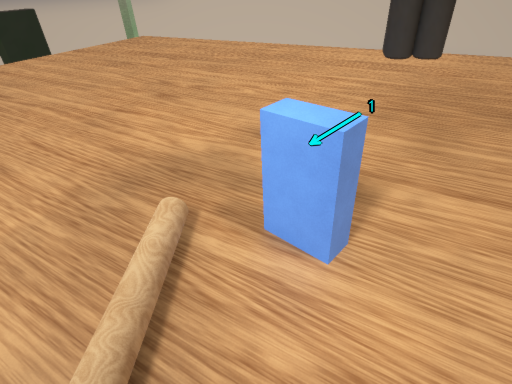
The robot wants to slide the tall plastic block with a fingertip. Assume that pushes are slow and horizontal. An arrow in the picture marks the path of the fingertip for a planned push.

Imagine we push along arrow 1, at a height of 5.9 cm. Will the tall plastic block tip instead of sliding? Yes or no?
Yes
